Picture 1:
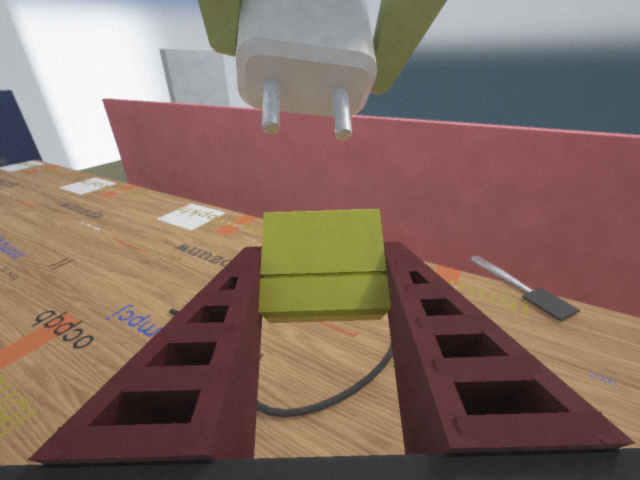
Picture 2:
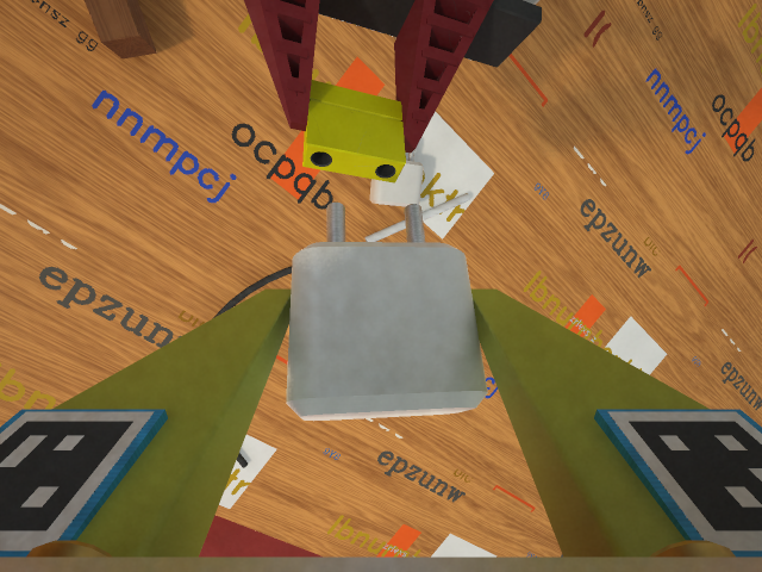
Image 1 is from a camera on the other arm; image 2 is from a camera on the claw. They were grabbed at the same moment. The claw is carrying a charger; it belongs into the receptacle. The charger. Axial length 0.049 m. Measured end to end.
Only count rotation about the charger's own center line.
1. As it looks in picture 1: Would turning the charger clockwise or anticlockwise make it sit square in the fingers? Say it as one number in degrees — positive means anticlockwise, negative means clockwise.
-6.2

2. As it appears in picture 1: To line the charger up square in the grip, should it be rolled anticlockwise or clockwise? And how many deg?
Clockwise, 6.2°

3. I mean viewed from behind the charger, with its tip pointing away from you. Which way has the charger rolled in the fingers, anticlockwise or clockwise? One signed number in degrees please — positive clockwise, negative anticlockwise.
6.2

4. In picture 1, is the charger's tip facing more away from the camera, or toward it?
Toward

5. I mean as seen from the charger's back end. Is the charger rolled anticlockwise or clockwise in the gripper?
Clockwise
